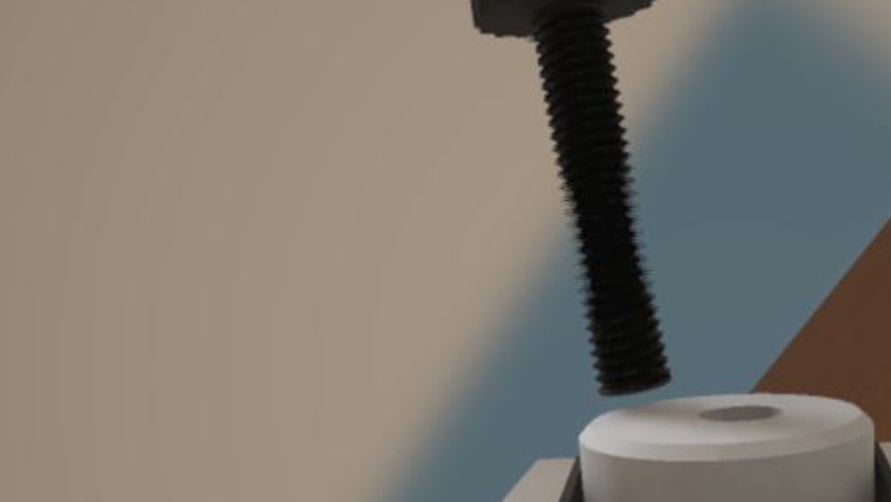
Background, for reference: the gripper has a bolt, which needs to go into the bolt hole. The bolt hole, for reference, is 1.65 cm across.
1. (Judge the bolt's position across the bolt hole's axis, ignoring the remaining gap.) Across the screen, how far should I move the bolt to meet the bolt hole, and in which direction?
20.5 mm to the right
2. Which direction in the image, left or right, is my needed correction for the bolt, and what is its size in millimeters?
Right, 20.5 mm
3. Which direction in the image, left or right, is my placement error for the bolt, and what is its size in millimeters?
Left, 20.5 mm
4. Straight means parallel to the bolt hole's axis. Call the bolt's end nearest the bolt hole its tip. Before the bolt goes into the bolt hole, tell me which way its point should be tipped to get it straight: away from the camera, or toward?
Toward
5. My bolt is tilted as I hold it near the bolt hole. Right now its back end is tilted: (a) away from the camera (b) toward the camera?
b
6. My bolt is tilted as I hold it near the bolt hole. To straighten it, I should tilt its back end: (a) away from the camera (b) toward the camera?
a
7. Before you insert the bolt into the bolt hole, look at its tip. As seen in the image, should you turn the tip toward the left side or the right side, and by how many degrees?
The left side, 7 degrees
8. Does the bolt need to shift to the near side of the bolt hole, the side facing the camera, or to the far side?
near
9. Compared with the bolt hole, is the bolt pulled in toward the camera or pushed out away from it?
Pushed out
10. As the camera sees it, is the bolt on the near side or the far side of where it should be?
the far side
